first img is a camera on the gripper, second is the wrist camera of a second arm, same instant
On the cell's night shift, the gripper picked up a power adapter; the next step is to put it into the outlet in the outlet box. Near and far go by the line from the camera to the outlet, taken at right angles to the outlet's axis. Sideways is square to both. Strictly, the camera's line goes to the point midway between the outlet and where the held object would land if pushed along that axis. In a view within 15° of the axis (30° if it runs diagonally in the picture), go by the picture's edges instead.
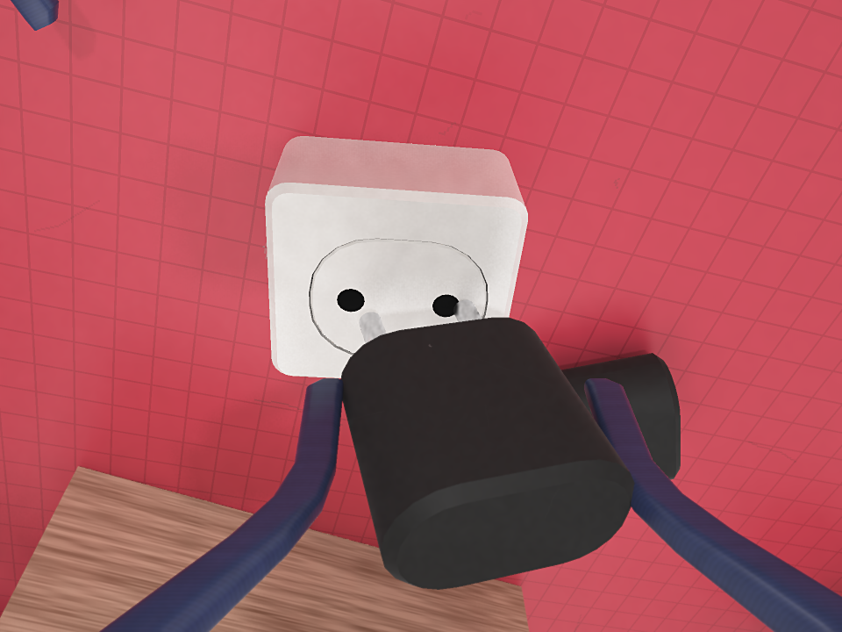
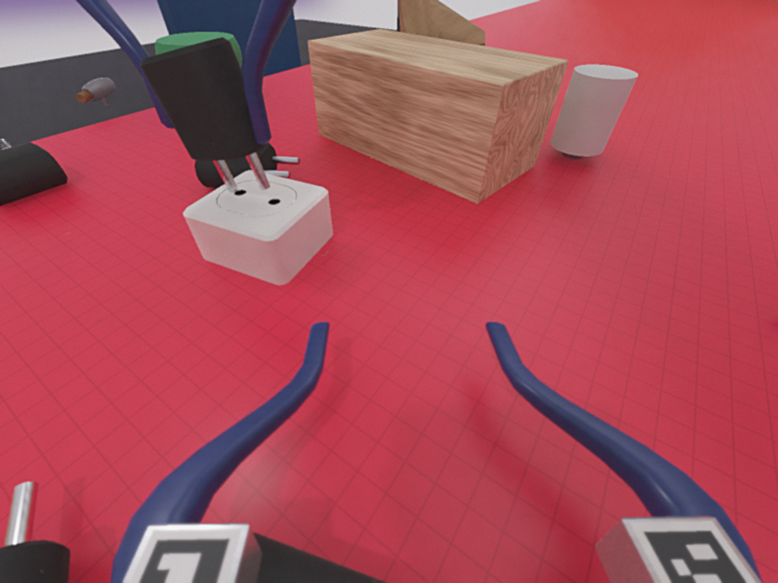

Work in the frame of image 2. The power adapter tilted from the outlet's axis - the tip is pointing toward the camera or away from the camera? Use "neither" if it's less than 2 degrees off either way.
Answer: Toward
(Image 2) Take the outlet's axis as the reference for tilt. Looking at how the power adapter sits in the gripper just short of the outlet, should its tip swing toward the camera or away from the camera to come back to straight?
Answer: Its tip should swing 9° away from the camera.
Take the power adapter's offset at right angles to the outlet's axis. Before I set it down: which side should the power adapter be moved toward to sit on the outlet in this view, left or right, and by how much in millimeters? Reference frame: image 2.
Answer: Right, 2.2 millimeters
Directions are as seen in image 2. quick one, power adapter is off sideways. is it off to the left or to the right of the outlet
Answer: to the left
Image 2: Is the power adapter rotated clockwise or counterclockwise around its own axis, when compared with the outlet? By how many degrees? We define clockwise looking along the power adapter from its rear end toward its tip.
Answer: Counterclockwise, 4 degrees
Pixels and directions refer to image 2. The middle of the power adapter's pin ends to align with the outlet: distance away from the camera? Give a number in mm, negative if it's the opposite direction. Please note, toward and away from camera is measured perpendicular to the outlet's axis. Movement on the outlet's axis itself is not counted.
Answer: -2.9
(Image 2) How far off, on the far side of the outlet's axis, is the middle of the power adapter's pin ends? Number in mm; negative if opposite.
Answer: 2.9
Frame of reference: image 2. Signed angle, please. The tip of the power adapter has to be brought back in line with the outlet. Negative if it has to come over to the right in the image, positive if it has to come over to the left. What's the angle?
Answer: 9°
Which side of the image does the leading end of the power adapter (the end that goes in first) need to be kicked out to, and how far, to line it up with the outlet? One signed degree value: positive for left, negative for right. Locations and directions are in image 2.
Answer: 9°
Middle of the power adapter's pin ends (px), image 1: (416, 313)
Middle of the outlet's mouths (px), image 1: (398, 303)
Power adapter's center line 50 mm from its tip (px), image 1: (508, 516)
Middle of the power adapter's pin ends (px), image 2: (249, 189)
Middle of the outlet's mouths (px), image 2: (257, 197)
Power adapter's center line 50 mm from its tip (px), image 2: (187, 59)
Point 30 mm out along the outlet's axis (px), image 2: (237, 127)
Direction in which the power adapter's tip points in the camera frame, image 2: [0.21, 0.76, 0.62]
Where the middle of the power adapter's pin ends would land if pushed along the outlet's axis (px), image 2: (251, 194)
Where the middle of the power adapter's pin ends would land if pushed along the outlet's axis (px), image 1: (416, 305)
